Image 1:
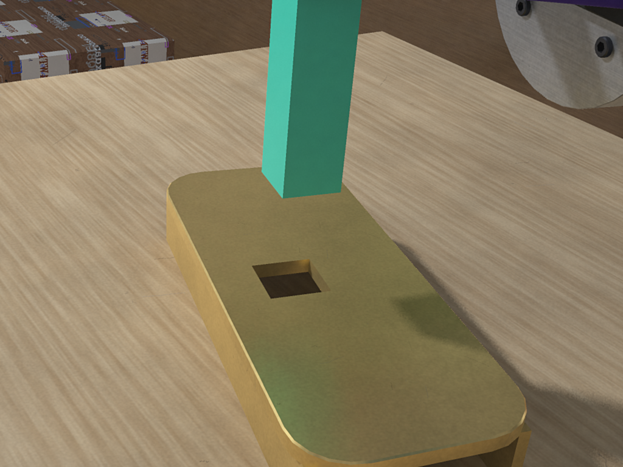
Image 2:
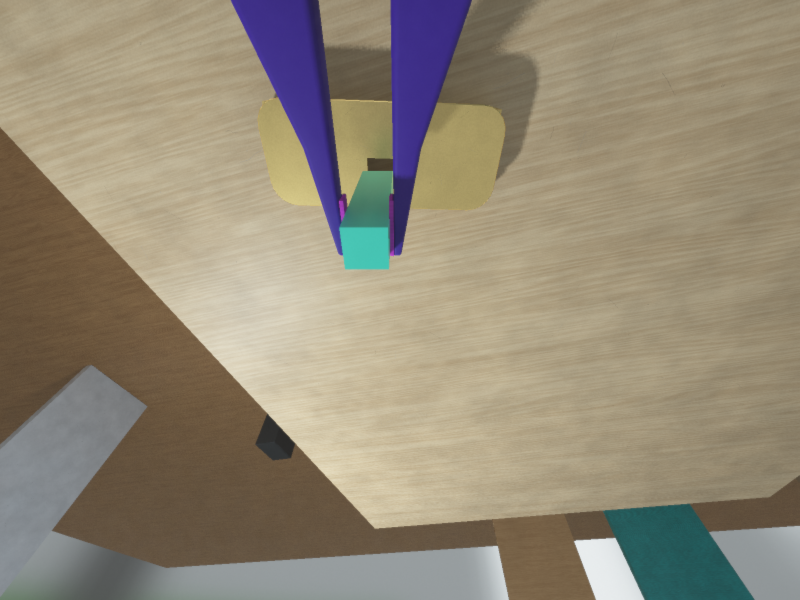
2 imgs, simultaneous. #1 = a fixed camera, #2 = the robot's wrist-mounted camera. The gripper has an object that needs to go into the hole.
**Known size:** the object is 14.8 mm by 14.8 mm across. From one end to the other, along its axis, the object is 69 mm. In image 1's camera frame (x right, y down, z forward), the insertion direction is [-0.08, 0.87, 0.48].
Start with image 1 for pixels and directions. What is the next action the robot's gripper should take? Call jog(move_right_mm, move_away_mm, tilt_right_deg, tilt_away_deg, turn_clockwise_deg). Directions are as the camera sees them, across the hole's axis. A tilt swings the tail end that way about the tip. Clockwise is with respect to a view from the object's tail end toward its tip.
jog(-0.4, -0.2, 0, 0, 2)
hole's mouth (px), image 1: (290, 278)
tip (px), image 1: (300, 181)
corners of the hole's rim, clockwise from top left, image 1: (251, 265), (309, 258), (331, 290), (270, 298)
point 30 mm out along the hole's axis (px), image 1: (299, 172)
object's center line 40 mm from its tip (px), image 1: (314, 19)
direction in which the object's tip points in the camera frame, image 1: [-0.08, 0.87, 0.48]
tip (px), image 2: (378, 186)
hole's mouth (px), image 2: (381, 173)
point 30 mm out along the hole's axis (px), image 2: (378, 188)
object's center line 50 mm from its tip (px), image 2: (370, 226)
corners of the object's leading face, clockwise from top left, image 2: (362, 170), (392, 170), (393, 201), (364, 201)
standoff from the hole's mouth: 27.4 mm
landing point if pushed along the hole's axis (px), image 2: (381, 172)
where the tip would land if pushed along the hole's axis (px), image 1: (292, 277)

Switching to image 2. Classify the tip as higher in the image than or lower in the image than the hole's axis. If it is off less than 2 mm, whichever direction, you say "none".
none
